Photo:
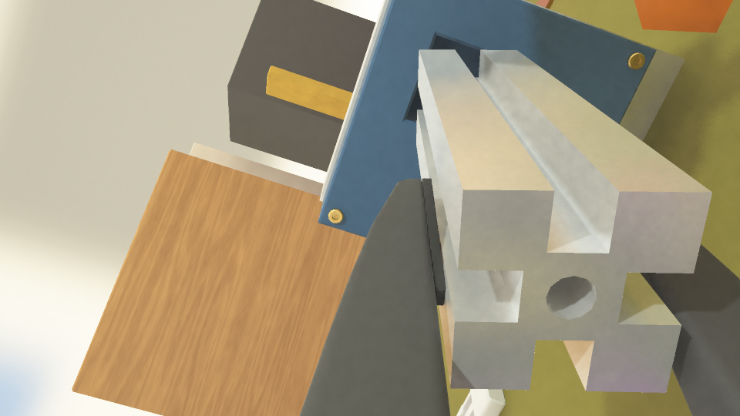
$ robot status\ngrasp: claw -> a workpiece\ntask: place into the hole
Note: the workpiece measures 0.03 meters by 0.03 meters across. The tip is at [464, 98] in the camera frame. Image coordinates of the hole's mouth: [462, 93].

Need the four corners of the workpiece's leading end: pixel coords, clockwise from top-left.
[418, 49], [516, 49], [508, 144], [416, 143]
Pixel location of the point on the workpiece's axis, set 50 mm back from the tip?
[488, 142]
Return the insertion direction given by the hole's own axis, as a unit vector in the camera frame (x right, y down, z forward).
[0.01, -0.37, 0.93]
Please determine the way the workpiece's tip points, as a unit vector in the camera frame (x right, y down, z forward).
[0.03, -0.38, 0.92]
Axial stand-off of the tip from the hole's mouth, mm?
Can't tell exactly when looking along the axis: roughly 11 to 33 mm. A look from the side would settle it.
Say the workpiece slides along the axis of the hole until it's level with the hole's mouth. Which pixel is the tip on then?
[457, 88]
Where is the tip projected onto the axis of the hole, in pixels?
[469, 103]
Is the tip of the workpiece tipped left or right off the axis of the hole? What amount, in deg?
Right, 1 degree
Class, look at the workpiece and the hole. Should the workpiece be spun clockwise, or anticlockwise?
clockwise
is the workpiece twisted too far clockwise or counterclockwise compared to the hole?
counterclockwise
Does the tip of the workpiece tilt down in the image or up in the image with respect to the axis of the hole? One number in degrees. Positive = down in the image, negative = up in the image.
-1
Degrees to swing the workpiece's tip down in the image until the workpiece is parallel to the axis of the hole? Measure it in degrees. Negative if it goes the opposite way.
+1
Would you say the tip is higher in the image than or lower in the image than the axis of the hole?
Higher
